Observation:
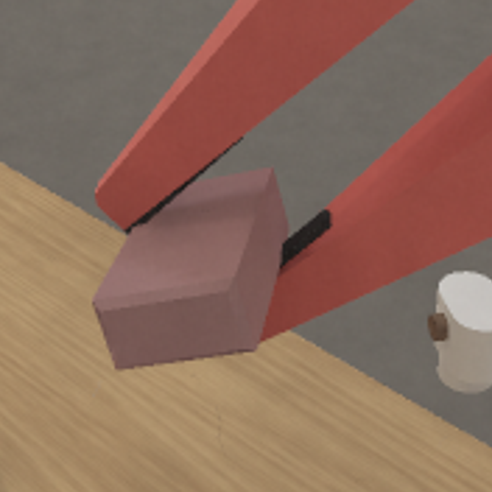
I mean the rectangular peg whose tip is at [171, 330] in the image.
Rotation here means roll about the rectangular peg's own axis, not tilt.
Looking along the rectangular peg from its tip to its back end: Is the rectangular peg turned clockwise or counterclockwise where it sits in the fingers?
Clockwise

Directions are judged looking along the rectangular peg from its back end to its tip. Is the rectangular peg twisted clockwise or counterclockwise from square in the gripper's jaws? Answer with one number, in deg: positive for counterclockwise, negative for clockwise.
28

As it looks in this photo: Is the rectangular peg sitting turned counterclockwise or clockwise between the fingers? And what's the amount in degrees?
Clockwise, 28°

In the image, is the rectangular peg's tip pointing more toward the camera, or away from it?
Toward
